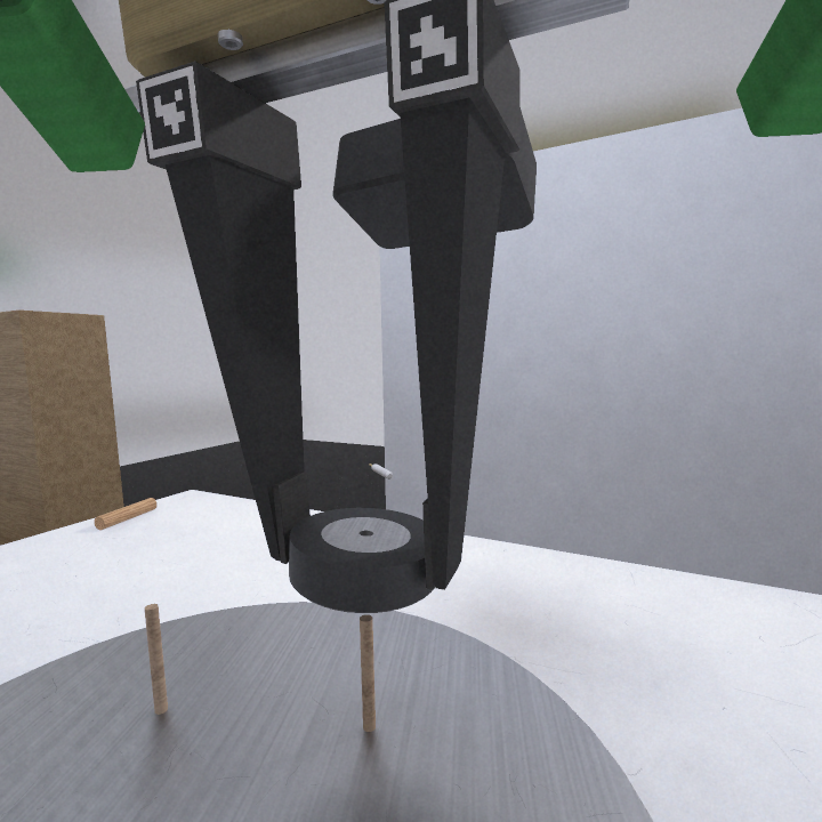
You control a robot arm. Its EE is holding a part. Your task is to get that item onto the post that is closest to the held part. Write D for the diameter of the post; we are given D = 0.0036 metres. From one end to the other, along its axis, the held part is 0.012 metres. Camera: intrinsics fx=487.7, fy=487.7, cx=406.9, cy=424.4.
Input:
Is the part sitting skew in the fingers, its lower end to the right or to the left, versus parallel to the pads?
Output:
Left
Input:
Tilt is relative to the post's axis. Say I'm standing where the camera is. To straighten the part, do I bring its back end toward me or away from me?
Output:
Away
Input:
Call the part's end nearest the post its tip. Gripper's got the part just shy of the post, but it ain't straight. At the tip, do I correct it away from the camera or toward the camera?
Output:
Toward
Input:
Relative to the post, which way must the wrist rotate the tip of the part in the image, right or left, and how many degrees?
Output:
Right, 4 degrees
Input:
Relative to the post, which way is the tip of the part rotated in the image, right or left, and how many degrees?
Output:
Left, 4 degrees
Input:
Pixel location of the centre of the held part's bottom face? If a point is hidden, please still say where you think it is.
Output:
x=364, y=574
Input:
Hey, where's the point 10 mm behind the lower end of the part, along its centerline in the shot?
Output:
x=366, y=539
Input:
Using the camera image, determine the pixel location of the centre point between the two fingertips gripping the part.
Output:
x=363, y=564
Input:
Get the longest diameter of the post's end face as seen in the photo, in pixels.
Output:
13 px
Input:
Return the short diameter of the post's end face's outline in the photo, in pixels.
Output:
7 px
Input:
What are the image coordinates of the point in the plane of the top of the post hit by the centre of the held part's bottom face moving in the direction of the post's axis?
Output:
x=365, y=618
